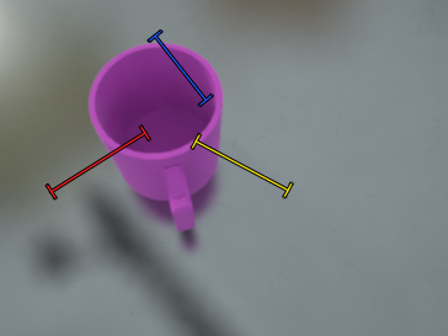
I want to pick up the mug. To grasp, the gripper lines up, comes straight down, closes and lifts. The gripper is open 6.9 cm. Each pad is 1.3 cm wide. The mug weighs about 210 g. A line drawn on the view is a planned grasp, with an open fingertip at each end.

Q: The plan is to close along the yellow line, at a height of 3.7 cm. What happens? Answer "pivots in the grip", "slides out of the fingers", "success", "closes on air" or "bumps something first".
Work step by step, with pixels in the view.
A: Open fingertips: [195, 141] and [288, 190]
Way in: clear.
The fingers overlap it by 4.5 cm from their tips.
Width at the pads: 0.6 cm
Once gripped, the pads press on it head-on.
Weight: about 210 g
Center of mass: [165, 139], 3.4 cm horizontally from the middle of where it's gripped
The pads can hold that.
Answer: success
